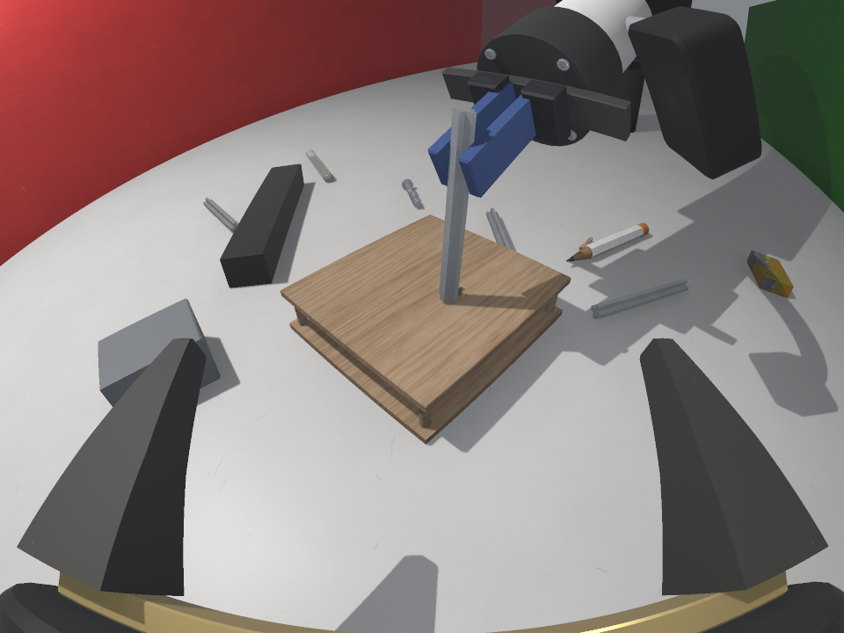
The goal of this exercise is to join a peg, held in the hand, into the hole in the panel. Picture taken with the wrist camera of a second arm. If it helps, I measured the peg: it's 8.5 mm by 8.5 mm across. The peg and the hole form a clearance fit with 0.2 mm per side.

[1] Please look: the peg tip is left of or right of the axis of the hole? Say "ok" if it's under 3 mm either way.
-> left
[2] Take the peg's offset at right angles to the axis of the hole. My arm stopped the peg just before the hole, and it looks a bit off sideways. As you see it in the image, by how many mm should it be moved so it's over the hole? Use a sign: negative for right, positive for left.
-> -4.0 mm
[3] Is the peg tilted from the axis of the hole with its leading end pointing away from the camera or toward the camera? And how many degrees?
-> 0°
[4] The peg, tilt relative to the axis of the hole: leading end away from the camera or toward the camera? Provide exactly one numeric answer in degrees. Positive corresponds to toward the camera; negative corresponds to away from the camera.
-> 0
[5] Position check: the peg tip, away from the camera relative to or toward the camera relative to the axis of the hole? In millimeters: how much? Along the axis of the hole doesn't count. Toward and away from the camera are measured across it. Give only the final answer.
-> 5.5 mm toward
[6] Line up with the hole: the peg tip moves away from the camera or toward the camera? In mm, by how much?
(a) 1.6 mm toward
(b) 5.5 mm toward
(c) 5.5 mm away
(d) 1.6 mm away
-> c
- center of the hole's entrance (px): [457, 291]
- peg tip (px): [448, 296]
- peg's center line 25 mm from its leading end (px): [452, 248]
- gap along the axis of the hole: 1.4 mm
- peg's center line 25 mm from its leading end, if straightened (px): [449, 248]
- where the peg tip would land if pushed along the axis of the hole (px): [448, 299]
